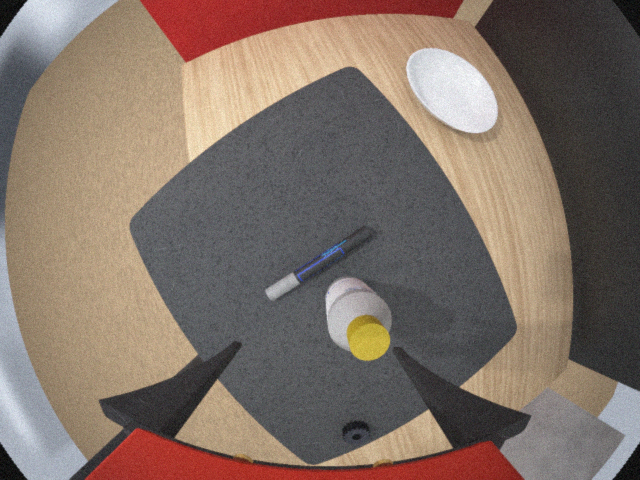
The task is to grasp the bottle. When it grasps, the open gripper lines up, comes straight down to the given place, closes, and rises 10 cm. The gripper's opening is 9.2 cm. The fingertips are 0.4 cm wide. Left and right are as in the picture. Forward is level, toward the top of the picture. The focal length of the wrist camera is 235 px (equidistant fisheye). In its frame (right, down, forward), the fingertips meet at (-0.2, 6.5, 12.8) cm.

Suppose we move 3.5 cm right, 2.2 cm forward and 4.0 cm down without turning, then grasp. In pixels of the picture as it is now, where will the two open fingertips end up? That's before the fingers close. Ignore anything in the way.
(303, 297) and (421, 297)

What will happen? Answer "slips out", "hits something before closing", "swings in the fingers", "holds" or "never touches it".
never touches it

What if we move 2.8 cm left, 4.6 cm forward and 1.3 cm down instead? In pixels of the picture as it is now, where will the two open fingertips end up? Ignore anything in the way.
(204, 266) and (346, 273)

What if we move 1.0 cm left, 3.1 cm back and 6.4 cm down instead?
(256, 346) and (359, 351)

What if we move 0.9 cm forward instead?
(240, 330) and (393, 336)

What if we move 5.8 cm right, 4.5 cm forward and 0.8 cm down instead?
(336, 272) and (469, 272)

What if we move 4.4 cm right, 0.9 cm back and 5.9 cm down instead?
(315, 328) and (419, 326)

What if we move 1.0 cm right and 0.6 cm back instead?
(258, 353) and (407, 355)

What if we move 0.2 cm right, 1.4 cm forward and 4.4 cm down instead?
(260, 304) and (380, 308)

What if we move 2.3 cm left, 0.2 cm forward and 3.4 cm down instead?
(227, 321) and (349, 329)
